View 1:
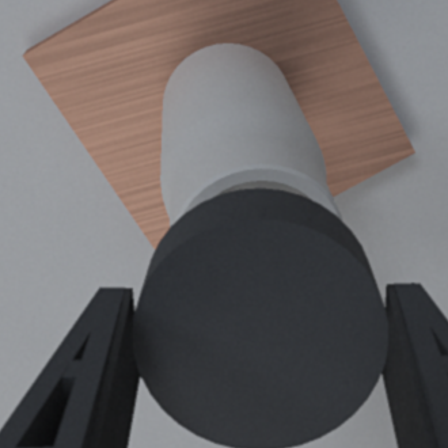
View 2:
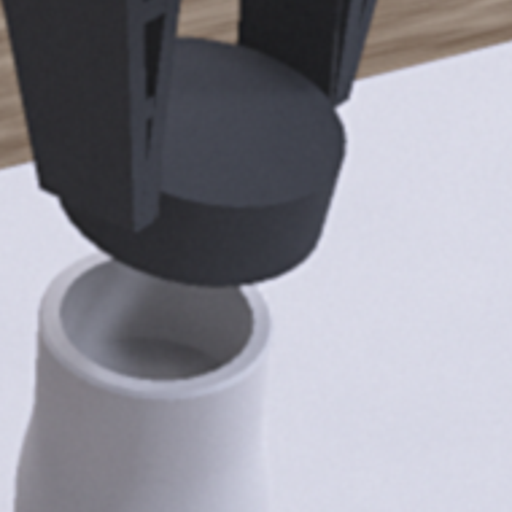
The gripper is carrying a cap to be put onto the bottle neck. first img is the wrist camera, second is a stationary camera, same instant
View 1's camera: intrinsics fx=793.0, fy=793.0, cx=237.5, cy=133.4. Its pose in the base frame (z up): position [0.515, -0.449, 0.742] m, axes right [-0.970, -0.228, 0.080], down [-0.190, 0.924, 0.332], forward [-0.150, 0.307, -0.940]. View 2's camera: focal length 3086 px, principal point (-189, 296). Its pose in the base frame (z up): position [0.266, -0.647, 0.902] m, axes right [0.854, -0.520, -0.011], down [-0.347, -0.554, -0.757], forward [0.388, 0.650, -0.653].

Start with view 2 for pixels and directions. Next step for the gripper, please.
Tilt the cap's rear end 7.5° to the left, pivoting on its leading end. Move the cap 3.1 mm to the left. Then push it straight on.

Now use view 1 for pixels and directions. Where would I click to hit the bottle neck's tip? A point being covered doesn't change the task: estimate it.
(258, 247)

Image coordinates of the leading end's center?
(259, 296)

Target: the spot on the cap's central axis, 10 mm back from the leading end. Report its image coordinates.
(259, 325)

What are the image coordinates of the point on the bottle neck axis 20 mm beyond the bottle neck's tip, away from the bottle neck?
(271, 301)

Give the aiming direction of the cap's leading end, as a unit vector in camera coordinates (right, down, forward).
[0.02, -0.25, 0.97]

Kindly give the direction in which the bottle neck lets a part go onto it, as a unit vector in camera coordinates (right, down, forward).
[-0.08, -0.33, 0.94]

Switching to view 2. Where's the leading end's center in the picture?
(188, 200)

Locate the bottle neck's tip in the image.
(156, 316)

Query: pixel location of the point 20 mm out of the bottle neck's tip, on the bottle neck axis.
(165, 209)

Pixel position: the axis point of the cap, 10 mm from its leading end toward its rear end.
(202, 144)

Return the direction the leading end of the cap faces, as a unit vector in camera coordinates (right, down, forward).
[-0.12, 0.75, 0.64]

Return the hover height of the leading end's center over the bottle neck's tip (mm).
21.8 mm

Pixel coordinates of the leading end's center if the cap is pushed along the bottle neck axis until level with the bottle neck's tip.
(178, 315)

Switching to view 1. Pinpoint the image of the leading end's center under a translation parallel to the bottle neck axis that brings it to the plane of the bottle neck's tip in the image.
(247, 237)

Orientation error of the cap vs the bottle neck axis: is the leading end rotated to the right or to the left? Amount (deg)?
Right, 4.5°
